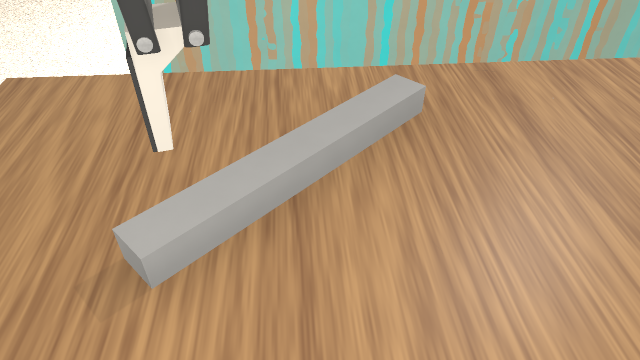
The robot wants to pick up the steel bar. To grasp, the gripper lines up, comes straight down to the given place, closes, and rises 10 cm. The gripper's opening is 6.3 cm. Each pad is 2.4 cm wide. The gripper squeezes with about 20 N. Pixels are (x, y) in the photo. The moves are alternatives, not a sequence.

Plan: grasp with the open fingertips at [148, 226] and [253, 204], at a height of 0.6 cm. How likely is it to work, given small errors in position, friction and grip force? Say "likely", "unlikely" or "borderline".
unlikely

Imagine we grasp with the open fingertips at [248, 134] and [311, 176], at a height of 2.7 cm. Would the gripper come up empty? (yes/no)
yes
